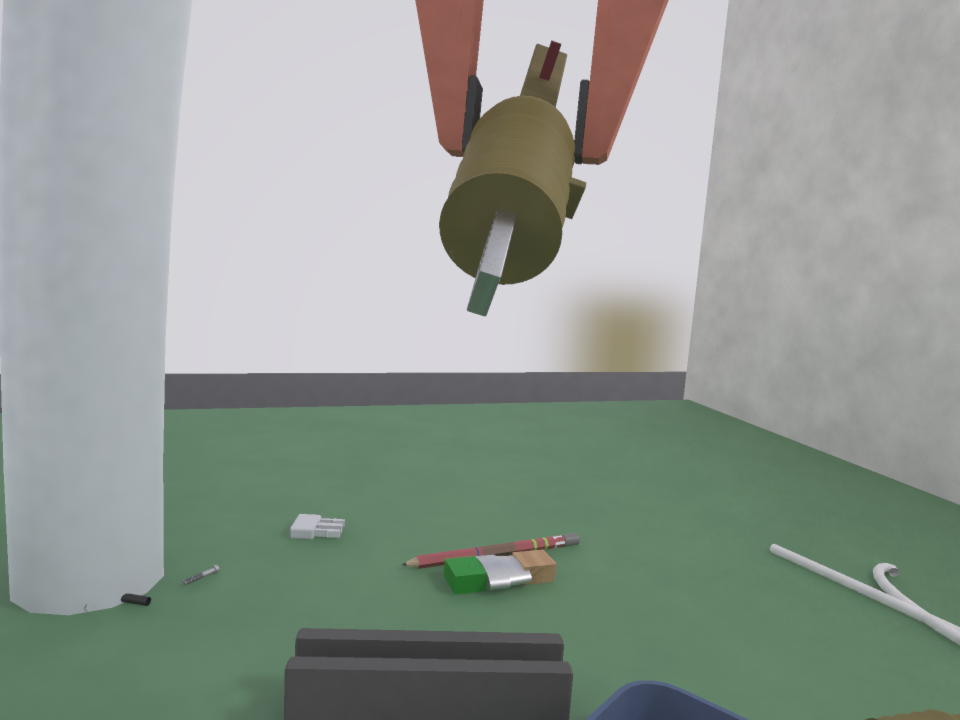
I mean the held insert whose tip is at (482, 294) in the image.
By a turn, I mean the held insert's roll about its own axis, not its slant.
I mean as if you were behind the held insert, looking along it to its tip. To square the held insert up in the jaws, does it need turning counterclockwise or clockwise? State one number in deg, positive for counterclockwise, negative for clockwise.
-18
